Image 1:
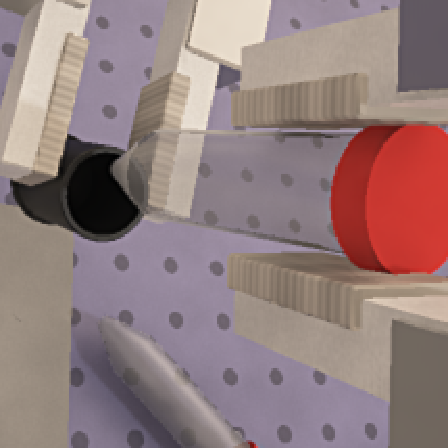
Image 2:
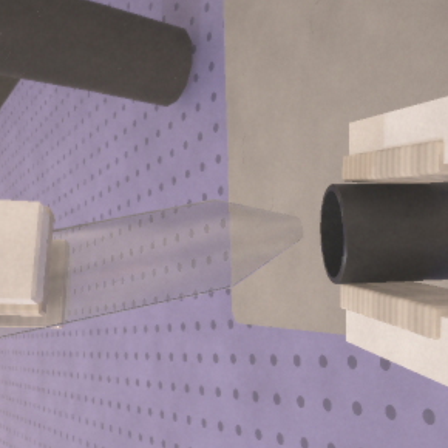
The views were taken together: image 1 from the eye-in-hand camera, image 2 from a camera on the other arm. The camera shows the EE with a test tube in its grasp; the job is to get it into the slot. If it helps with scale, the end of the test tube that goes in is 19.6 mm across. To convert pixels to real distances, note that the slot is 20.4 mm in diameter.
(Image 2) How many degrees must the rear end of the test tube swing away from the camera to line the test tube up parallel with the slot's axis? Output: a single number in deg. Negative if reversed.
4
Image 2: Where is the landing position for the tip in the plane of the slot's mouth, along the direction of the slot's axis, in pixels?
(338, 226)
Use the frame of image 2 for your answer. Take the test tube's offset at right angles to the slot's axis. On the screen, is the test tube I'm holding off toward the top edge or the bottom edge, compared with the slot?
top
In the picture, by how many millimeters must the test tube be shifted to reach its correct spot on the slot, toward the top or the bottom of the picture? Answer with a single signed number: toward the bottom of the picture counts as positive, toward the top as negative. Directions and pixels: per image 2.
+1.7 mm
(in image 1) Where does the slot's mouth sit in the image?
(105, 194)
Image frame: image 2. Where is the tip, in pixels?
(299, 227)
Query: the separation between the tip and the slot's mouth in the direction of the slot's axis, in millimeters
8.8
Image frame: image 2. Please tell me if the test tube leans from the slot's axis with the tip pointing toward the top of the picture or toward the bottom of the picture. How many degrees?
10° up
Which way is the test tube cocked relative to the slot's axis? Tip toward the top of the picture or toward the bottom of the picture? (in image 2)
up
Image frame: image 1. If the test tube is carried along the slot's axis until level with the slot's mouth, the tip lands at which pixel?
(106, 166)
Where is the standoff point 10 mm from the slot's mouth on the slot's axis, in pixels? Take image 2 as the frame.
(289, 235)
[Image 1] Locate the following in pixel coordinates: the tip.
(120, 169)
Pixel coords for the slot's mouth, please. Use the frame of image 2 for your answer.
(331, 234)
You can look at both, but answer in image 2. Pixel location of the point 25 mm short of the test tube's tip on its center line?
(189, 250)
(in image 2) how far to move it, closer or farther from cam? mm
farther, 6.5 mm
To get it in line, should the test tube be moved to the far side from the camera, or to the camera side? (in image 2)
To the far side from the camera, 6.5 mm.
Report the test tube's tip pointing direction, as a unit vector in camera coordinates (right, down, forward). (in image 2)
[0.96, -0.19, 0.19]
